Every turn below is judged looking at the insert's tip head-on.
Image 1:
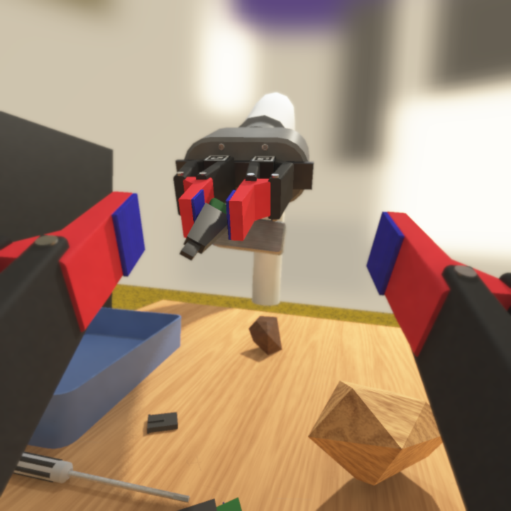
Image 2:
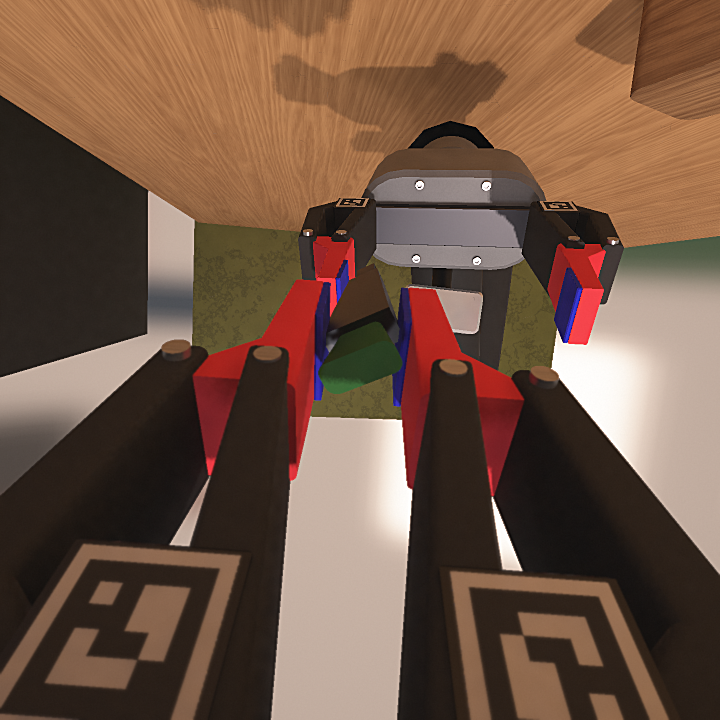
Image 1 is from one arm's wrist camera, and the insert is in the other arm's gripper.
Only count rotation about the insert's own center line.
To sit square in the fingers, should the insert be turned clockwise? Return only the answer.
No
